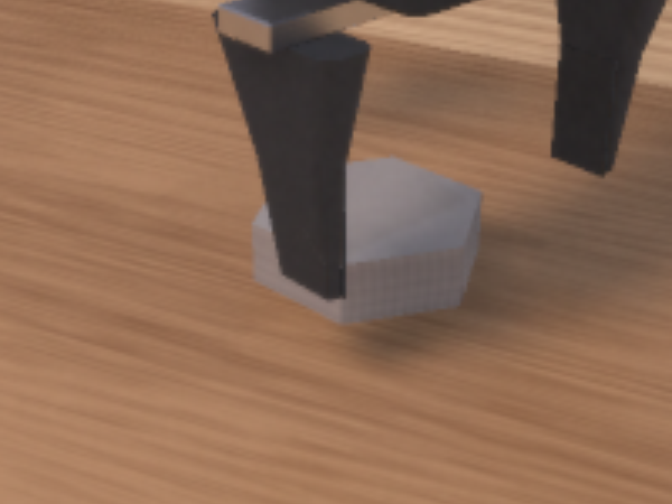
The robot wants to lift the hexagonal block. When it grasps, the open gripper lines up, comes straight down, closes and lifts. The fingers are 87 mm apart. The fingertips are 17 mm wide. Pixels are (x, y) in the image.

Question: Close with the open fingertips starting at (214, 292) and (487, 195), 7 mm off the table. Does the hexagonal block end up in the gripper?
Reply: Yes.
